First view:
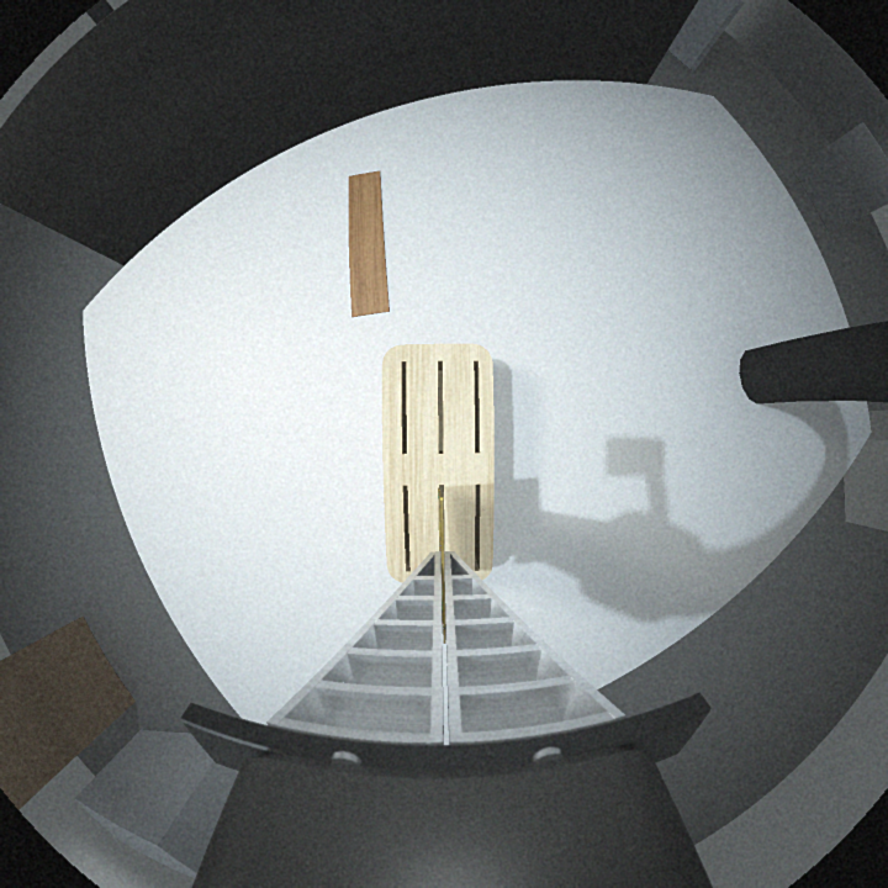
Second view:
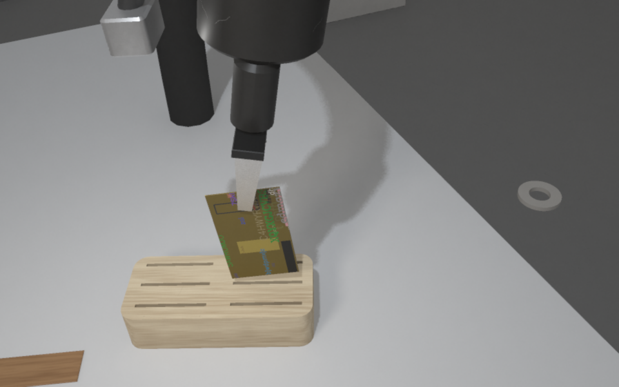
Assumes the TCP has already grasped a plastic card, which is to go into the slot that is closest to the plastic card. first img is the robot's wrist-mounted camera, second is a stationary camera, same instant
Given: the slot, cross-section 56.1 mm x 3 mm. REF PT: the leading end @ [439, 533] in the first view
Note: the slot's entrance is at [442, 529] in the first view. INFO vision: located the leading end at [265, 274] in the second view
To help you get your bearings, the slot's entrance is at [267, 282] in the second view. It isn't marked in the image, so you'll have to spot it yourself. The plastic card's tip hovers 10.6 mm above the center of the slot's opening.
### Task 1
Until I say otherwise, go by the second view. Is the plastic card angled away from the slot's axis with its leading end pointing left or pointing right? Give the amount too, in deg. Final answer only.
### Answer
right, 7°
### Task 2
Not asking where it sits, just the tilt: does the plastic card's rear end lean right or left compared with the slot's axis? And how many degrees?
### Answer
left, 7°
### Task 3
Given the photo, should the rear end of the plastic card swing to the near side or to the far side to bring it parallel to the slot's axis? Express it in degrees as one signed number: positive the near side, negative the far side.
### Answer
2
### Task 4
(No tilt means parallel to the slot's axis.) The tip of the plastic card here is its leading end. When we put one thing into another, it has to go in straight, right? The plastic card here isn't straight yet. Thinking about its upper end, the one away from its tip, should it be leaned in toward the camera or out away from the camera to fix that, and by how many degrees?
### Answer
In toward the camera, 2 degrees.
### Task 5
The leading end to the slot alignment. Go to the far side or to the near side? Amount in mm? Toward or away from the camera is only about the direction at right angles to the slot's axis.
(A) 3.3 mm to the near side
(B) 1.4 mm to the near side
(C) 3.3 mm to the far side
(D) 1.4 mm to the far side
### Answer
D
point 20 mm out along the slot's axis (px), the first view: [442, 539]
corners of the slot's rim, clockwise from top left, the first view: [438, 484], [444, 484], [445, 571], [440, 571]
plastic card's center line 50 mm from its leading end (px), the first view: [441, 552]
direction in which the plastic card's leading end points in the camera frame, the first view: [-0.03, 0.08, 1.00]
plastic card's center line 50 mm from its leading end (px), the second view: [252, 228]
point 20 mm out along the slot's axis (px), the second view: [265, 265]
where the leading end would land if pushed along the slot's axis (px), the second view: [266, 283]
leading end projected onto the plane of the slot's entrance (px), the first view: [439, 528]
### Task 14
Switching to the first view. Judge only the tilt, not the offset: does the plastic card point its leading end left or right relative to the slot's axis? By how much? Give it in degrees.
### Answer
left, 1°
